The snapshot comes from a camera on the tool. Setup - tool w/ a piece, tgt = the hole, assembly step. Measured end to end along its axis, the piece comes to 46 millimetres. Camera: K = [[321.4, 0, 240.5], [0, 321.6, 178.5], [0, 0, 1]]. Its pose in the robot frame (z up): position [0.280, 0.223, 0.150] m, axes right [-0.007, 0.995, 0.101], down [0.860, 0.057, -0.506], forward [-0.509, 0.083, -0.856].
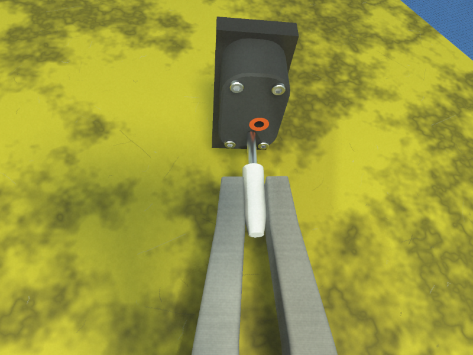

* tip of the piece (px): (251, 133)
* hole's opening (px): (259, 124)
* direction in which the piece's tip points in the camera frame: [-0.03, -0.88, 0.48]
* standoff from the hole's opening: 1.1 mm
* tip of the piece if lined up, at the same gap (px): (259, 126)

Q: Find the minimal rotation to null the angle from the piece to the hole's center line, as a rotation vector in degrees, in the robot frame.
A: [0, -2, 0]

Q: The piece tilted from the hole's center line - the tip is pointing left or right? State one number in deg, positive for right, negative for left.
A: 0

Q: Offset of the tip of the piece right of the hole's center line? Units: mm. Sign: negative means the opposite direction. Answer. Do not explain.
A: -3.7

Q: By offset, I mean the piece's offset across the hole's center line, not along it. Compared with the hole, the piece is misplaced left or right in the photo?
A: Left

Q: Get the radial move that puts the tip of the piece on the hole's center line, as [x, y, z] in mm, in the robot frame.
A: [-0.1, 2.9, 4.9]

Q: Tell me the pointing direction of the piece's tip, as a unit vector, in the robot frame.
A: [-1.00, -0.04, 0.03]

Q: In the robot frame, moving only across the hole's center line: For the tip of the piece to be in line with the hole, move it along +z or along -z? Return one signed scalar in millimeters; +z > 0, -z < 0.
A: 4.9

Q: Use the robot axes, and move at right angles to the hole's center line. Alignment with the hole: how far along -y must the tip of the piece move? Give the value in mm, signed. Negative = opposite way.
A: -2.9

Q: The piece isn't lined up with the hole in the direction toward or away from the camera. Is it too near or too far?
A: Too far

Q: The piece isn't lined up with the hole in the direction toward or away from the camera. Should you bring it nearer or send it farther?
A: Nearer

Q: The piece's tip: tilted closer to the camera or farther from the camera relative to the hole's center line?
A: closer
